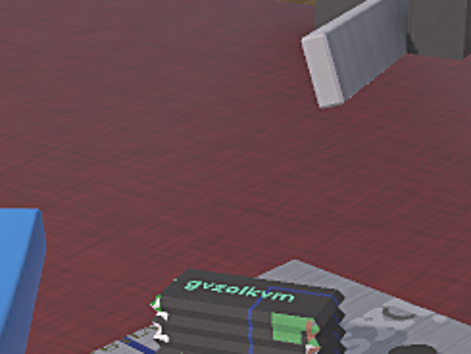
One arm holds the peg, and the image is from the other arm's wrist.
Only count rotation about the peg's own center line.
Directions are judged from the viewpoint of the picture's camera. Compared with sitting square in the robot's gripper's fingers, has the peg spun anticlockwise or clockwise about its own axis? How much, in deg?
Anticlockwise, 19°

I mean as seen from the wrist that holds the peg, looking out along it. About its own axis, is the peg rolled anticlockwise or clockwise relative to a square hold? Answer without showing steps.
Clockwise

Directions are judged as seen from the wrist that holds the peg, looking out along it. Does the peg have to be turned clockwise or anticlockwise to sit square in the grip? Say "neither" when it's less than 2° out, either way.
Anticlockwise
